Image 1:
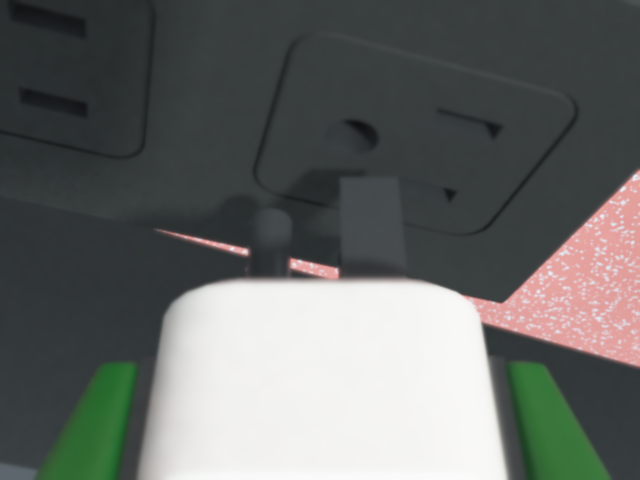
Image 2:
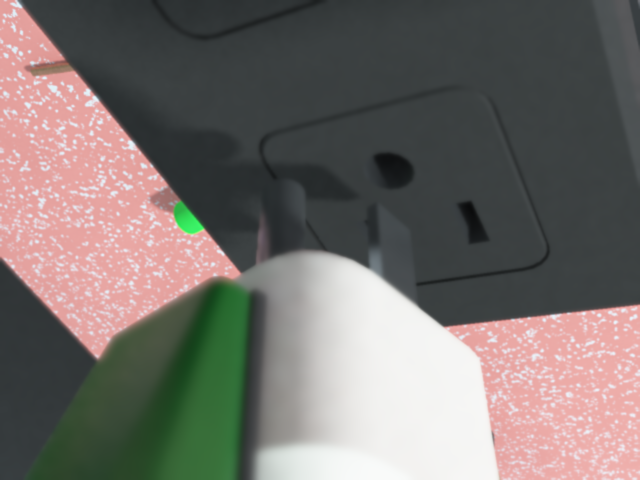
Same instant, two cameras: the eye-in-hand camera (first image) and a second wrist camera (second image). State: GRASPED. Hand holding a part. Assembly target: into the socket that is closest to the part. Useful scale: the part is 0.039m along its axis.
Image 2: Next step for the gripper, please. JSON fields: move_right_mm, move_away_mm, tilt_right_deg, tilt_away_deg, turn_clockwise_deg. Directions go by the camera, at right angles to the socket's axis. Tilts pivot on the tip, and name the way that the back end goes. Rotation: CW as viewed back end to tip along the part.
{"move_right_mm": 10.1, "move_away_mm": 1.8, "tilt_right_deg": -10, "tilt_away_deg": 3, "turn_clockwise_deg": 15}
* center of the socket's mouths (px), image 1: (401, 149)
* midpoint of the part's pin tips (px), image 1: (322, 219)
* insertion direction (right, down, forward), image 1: [0.10, -0.84, 0.54]
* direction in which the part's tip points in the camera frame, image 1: [0.00, -0.75, 0.67]
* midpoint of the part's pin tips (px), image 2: (318, 218)
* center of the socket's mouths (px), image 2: (407, 204)
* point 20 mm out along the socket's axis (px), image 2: (385, 340)
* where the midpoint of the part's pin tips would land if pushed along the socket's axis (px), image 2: (328, 178)
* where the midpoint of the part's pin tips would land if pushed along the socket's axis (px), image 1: (327, 174)
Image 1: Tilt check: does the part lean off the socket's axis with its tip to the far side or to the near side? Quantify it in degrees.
9° to the far side
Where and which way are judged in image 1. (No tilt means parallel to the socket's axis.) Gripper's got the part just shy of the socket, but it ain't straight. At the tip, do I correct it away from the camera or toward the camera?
Toward
